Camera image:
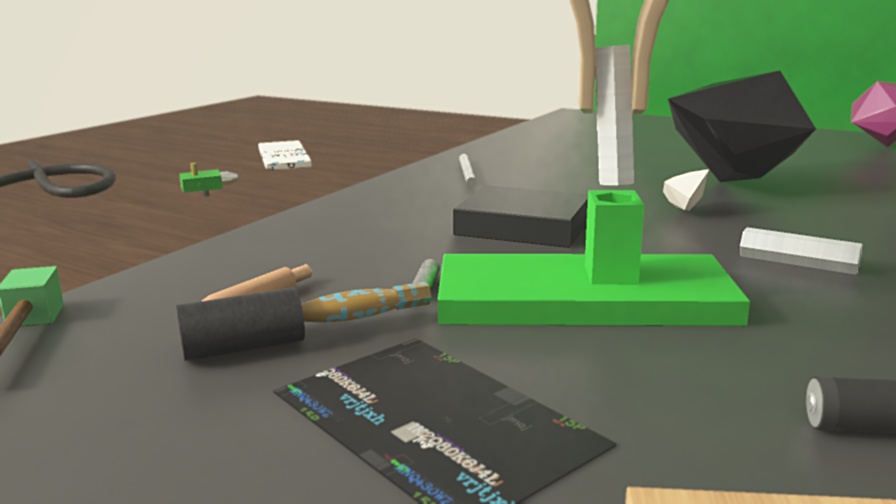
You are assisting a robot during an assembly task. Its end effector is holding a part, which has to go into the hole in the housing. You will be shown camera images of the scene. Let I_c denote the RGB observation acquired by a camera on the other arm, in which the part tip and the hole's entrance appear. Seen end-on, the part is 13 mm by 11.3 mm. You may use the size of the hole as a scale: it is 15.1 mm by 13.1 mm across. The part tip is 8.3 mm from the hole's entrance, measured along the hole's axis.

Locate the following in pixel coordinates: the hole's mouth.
(615, 197)

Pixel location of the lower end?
(616, 183)

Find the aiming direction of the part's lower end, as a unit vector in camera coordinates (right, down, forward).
[0.08, 0.97, 0.21]

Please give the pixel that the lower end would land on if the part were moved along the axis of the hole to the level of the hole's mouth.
(615, 206)

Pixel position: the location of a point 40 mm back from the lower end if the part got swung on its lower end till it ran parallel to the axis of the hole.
(623, 65)

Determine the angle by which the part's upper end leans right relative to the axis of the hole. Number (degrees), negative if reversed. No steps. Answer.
-5

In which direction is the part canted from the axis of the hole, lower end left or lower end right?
right

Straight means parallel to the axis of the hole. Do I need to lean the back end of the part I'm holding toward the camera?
Yes.

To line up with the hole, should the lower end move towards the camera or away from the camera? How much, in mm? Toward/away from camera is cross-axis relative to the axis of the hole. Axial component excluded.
away, 11.7 mm

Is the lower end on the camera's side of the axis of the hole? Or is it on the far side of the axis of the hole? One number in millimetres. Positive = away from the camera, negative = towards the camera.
-11.7

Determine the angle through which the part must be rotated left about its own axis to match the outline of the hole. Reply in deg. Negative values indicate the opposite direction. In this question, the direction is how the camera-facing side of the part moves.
-6
